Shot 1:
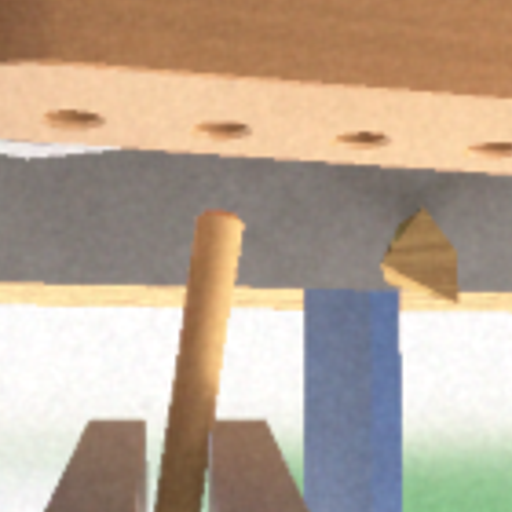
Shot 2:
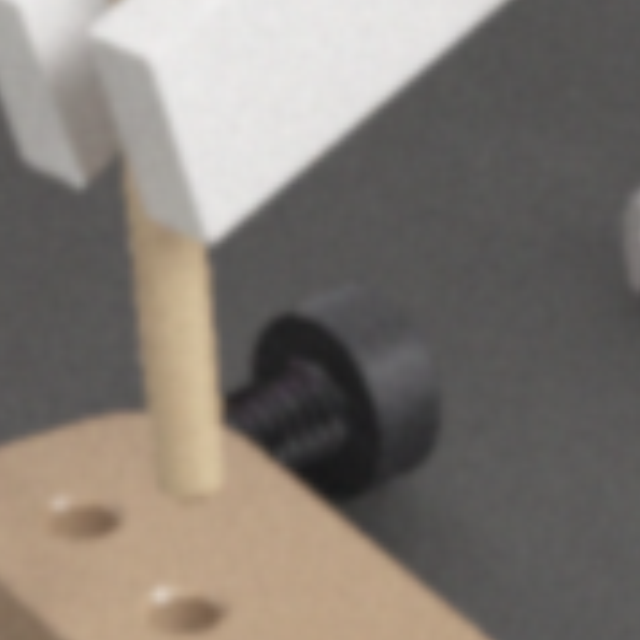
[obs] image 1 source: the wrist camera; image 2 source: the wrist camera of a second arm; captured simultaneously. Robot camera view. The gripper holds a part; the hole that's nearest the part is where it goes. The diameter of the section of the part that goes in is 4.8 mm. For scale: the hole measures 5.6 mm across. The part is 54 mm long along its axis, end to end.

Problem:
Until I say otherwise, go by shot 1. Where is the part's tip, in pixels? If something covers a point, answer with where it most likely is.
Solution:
(220, 215)
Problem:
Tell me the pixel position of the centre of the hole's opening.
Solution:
(220, 131)
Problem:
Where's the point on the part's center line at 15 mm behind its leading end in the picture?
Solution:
(199, 359)
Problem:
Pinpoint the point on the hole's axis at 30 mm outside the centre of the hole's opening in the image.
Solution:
(222, 423)
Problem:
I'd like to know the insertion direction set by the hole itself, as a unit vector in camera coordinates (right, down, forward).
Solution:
[-0.01, -1.00, 0.04]
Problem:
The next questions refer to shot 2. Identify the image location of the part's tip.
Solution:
(190, 493)
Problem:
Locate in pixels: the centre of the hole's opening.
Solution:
(184, 609)
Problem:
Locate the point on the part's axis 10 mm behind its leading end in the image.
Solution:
(178, 353)
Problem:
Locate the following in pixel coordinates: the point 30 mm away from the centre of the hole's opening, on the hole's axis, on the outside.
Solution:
(172, 210)
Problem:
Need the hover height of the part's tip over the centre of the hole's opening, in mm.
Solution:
8.9
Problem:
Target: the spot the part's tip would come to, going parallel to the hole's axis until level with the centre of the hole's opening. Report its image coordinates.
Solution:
(193, 604)
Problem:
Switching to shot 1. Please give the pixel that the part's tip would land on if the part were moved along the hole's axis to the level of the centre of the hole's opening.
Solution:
(220, 128)
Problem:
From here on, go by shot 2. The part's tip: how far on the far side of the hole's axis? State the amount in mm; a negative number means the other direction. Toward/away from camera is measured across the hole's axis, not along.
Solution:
0.7
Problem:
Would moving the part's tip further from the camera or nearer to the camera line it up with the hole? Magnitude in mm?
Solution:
0.7 mm nearer
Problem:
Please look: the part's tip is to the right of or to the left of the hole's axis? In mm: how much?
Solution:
0.7 mm right
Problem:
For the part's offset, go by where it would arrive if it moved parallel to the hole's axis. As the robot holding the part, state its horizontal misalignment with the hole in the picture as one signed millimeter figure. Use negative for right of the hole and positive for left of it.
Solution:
-0.7 mm
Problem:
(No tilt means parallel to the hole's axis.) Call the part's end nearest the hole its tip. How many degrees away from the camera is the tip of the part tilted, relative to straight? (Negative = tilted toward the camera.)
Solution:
-8°
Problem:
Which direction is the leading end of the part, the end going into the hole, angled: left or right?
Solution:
right
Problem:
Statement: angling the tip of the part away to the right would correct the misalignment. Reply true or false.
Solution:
false
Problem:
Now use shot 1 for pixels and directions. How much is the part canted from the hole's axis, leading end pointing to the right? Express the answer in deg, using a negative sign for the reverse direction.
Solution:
8
